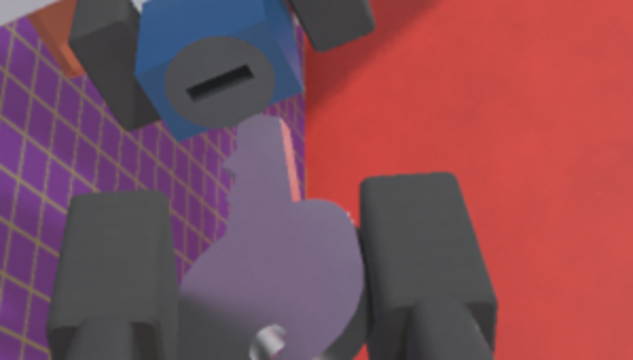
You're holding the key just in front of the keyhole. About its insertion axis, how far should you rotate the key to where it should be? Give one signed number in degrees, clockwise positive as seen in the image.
+6°

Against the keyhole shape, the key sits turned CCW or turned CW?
CCW

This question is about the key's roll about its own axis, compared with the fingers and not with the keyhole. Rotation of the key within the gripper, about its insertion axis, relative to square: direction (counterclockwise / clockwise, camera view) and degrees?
counterclockwise, 28°

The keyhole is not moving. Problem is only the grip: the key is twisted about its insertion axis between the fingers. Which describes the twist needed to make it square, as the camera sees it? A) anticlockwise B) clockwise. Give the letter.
B

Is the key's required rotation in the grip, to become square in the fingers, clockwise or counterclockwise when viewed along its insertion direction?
Clockwise

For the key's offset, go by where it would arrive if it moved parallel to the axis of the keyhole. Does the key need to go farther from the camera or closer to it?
Farther from the camera, by 0.8 mm.

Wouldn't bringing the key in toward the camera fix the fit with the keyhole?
No

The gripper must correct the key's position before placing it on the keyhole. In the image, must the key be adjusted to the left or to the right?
To the left

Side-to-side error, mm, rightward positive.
3.9 mm
